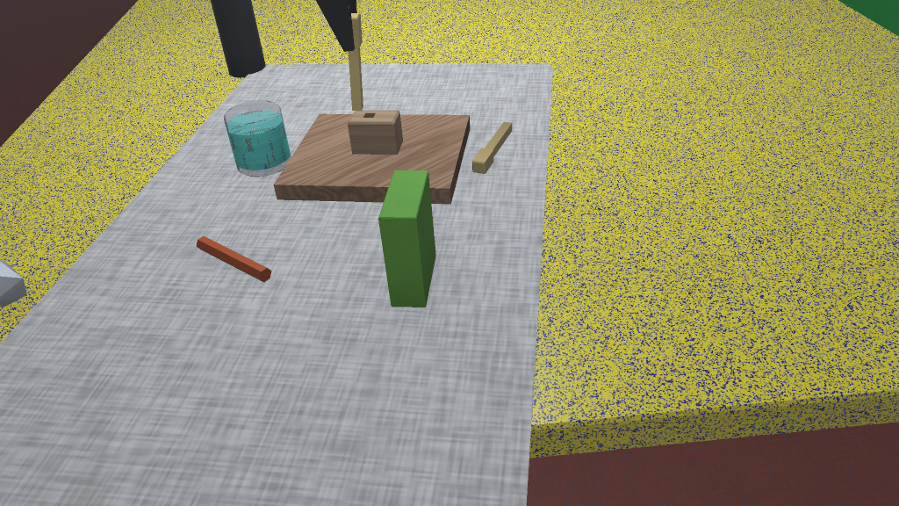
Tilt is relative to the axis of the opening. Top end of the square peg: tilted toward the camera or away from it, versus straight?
Toward
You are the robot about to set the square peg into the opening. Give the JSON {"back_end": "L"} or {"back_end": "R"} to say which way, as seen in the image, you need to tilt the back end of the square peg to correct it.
{"back_end": "L"}
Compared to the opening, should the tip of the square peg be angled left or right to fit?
Right.
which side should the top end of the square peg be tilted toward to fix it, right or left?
left
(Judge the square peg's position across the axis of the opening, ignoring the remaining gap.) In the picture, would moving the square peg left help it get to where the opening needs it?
No
